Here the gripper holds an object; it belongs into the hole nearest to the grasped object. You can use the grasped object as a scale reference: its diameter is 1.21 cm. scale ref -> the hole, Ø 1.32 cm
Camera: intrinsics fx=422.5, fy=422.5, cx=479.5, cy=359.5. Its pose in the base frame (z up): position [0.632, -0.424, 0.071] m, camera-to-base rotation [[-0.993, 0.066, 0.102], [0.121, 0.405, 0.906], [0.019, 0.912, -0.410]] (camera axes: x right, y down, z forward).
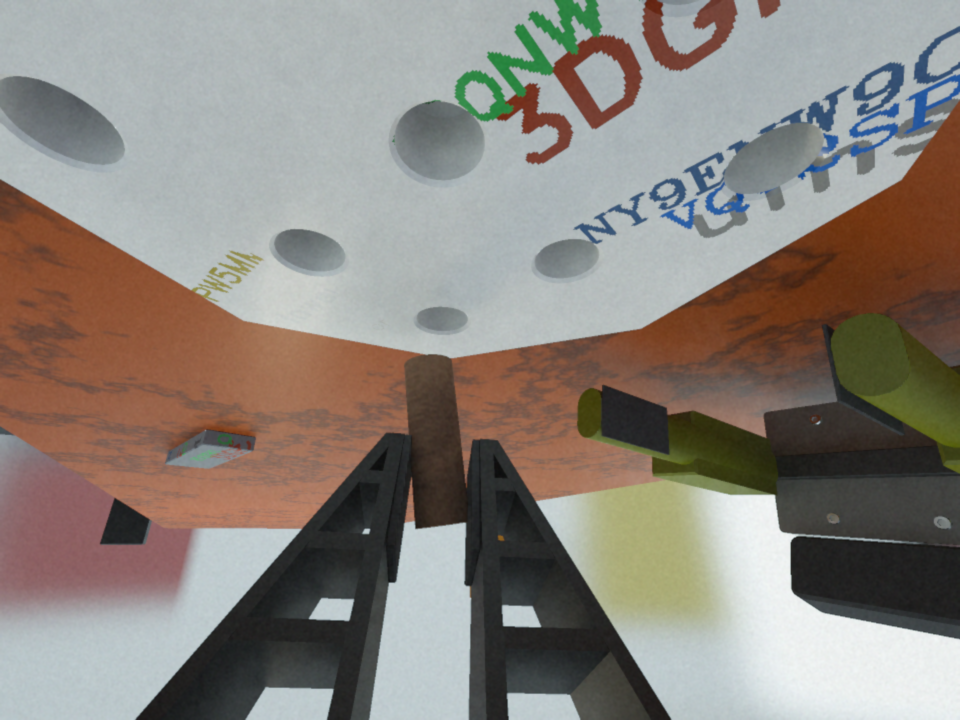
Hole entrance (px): [442, 321]
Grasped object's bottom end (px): [428, 363]
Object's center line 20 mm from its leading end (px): [435, 441]
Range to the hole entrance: 10.9 cm
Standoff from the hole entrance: 10.3 mm
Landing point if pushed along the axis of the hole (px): [429, 328]
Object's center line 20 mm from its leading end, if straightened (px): [425, 441]
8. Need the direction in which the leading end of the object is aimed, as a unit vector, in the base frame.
[0.10, -0.05, -0.99]
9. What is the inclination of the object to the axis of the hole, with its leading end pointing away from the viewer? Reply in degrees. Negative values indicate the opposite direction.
-1
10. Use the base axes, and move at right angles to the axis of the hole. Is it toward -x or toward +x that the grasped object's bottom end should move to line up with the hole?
-x
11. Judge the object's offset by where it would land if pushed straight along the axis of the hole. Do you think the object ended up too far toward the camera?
No
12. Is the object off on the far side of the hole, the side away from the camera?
Yes
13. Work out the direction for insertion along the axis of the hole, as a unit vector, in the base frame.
[0.00, 0.00, -1.00]
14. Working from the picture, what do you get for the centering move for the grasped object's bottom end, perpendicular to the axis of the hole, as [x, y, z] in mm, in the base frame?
[-4.0, -2.8, 0.0]
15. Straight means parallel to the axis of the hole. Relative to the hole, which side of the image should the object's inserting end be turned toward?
Right
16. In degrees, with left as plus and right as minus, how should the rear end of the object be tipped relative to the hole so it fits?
+7°
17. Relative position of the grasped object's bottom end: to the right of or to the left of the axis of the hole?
Left
